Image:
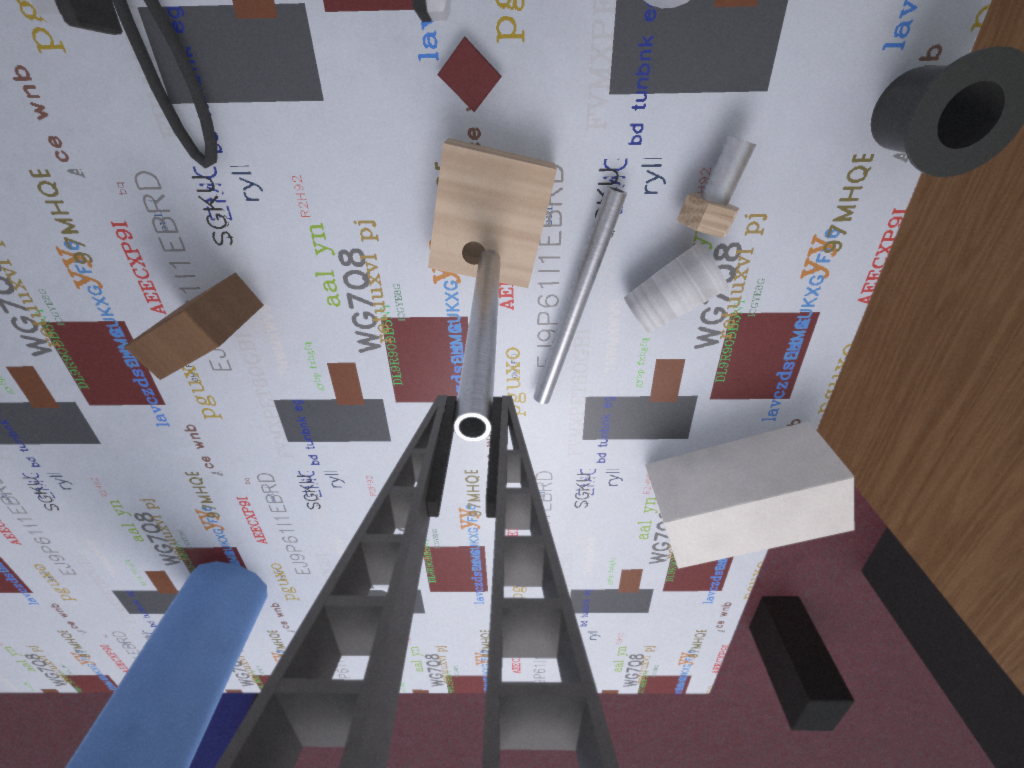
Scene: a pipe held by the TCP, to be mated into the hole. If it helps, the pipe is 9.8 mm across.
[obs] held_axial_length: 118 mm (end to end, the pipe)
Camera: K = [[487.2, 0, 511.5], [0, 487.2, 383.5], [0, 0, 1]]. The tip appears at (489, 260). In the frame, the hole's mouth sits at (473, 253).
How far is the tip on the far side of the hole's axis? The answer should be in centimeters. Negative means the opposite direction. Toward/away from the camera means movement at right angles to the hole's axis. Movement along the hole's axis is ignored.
0.0
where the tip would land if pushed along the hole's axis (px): (490, 257)
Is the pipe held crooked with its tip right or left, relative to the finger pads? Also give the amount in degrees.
1° left
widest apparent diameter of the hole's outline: 24 px
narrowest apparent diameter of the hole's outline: 23 px
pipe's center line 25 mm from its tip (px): (487, 282)
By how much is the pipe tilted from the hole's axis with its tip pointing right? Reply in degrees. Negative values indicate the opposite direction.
-1
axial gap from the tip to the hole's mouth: 0.3 cm
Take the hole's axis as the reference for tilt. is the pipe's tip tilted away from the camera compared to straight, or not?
no
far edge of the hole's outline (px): (471, 264)
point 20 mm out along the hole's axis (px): (470, 268)
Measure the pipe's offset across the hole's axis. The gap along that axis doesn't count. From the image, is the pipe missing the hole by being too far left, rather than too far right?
No
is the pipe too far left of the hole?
no
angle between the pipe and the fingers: 2°
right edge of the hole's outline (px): (485, 255)
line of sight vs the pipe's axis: 21°
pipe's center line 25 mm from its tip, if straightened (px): (486, 280)
